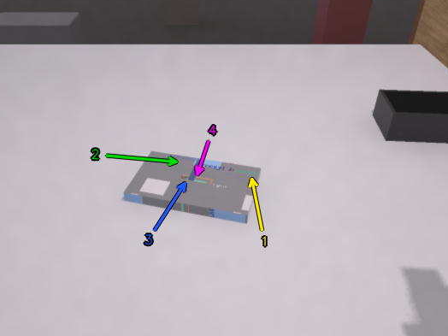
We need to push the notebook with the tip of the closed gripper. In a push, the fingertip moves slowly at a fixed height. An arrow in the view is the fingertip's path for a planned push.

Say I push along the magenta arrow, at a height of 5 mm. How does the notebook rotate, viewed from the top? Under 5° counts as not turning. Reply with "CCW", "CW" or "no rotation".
no rotation
